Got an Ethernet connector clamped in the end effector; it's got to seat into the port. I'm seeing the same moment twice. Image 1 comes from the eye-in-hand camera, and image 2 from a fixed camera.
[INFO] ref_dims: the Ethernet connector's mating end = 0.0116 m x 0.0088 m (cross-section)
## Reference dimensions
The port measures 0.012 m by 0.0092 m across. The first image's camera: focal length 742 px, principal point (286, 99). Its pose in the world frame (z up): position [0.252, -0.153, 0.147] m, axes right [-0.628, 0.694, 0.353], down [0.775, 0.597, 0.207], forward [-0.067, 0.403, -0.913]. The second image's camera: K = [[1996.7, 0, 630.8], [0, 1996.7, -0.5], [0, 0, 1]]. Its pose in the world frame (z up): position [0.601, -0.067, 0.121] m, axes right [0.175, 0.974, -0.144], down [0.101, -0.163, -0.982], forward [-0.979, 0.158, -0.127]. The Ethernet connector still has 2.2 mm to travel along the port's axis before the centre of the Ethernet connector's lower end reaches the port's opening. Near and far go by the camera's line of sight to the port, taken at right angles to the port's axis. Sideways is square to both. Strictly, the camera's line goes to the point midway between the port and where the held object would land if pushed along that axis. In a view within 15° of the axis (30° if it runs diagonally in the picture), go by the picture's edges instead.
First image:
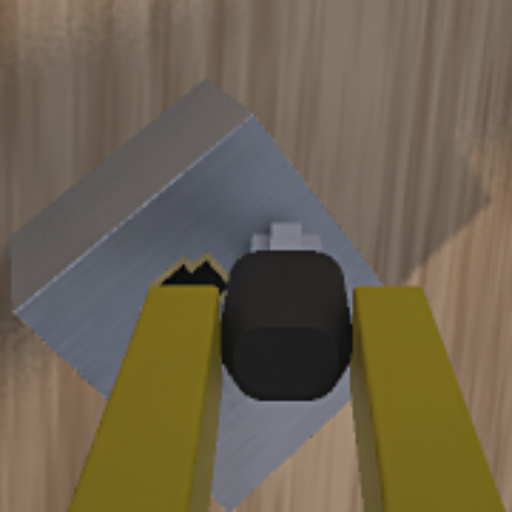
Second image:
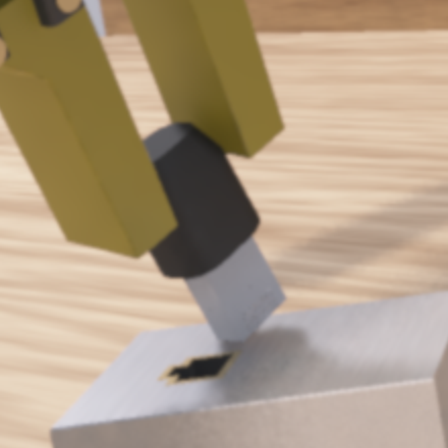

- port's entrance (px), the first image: (190, 296)
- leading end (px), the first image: (286, 252)
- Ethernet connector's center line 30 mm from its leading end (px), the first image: (286, 340)
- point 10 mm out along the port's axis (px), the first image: (205, 325)
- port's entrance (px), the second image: (204, 367)
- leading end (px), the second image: (253, 320)
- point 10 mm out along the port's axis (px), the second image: (193, 308)
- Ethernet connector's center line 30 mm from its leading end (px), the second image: (171, 175)
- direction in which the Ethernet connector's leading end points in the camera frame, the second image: [0.37, 0.85, 0.37]
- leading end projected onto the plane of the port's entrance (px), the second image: (255, 332)
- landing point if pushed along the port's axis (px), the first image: (281, 247)

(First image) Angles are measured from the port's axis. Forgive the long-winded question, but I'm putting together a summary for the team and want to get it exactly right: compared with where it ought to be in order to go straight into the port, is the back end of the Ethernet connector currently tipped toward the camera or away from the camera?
Toward

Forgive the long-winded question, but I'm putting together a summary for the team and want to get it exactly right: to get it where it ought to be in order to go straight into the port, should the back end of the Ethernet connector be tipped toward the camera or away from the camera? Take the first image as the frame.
Away

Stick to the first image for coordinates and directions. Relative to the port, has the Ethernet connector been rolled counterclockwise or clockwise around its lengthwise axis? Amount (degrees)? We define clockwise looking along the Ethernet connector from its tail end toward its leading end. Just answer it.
clockwise, 36°

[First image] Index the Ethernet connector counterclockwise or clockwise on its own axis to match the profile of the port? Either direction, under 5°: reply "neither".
counterclockwise
